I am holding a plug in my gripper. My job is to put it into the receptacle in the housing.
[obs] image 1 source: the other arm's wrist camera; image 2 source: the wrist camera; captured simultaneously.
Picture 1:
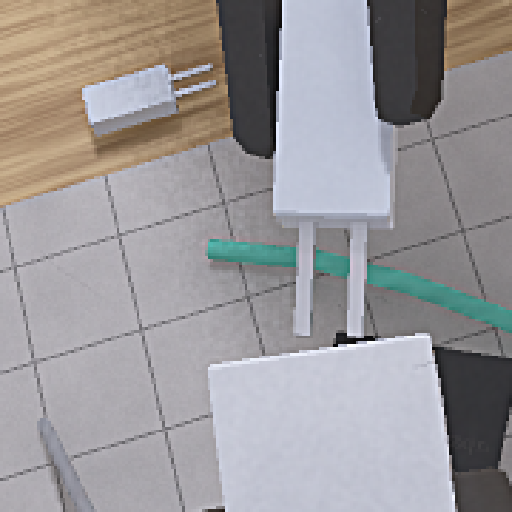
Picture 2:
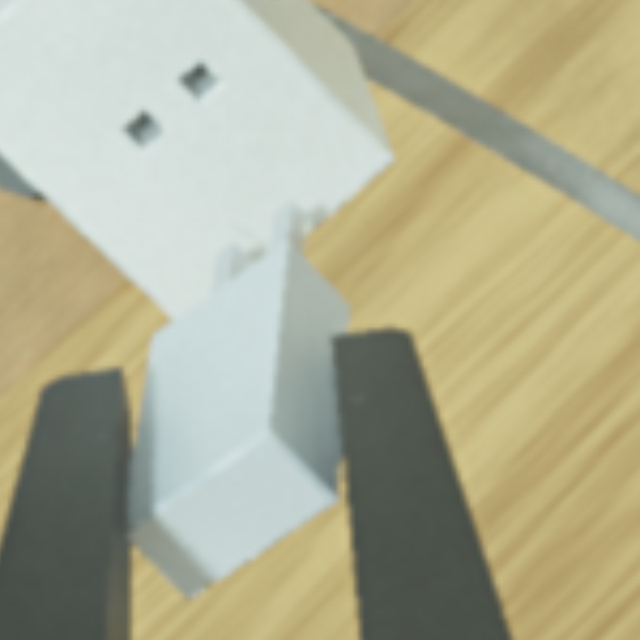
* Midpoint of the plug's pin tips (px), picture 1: (329,336)
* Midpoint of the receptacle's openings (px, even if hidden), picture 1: (318,373)
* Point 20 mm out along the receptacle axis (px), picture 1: (290,162)
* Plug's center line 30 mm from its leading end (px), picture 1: (341,34)
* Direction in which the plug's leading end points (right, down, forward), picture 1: [-0.03, 0.99, -0.15]
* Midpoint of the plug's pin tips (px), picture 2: (261,234)
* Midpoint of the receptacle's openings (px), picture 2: (172,107)
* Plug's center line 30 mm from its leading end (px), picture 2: (231,484)
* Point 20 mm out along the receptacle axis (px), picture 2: (194,223)
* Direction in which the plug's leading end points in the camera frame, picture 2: [0.03, -0.45, 0.89]
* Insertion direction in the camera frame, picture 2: [-0.13, -0.36, 0.92]
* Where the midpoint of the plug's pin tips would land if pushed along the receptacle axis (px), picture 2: (254,206)
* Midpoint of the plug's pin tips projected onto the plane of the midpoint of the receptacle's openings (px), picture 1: (335,386)

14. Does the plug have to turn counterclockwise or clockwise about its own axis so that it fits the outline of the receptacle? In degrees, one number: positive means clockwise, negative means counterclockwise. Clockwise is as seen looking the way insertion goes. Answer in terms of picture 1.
-2

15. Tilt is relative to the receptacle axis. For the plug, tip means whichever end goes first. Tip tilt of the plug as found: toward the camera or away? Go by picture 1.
As found, the tip is tilted 3° away from the camera.

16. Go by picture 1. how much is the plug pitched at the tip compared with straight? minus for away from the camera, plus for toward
-3°

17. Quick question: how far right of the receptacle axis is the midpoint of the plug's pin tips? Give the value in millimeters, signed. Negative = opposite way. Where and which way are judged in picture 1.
1.4

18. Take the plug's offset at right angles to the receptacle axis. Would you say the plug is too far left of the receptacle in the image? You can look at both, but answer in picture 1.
No

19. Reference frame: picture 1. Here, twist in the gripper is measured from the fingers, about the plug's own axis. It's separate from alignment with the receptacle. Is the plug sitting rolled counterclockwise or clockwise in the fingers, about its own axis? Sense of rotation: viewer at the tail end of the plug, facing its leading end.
Counterclockwise

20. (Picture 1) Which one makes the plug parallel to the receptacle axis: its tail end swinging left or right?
Left

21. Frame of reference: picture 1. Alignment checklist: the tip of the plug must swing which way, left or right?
right

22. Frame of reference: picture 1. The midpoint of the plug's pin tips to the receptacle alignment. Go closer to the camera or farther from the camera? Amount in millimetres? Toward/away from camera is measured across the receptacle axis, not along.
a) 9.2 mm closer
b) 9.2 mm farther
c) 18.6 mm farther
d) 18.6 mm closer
a

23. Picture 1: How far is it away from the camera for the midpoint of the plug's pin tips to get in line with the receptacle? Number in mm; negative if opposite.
-9.2

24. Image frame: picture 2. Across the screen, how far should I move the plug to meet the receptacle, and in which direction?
4.0 mm to the left

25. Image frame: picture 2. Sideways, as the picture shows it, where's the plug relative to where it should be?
Too far right
